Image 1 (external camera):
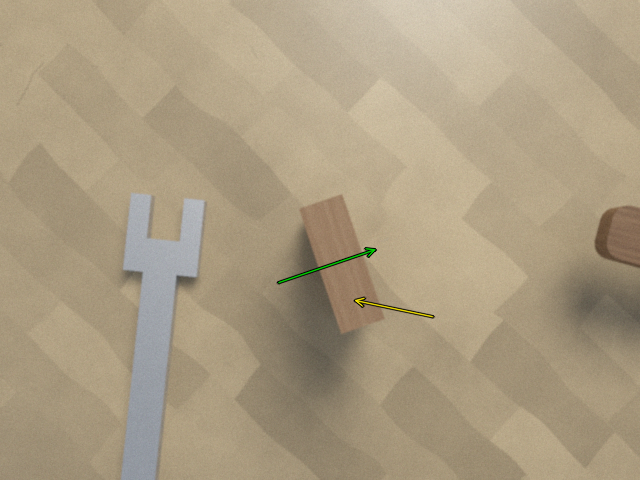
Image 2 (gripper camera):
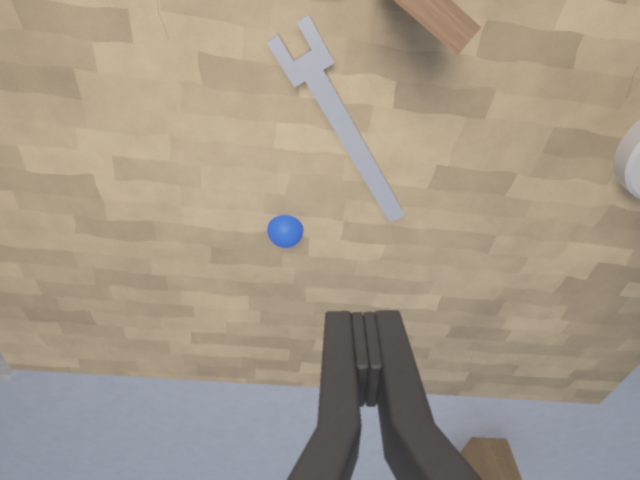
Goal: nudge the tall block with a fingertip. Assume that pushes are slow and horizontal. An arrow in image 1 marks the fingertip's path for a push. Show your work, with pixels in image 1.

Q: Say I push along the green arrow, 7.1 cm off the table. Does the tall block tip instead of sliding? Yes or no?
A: Center of mass: [339, 262]
Path: [278, 282] to [374, 249]
The push is 7.1 cm up, and the edge of the base is 0.8 cm past the center of mass.
Tipping takes table friction over about 0.1, and most tables have more.
Answer: Yes
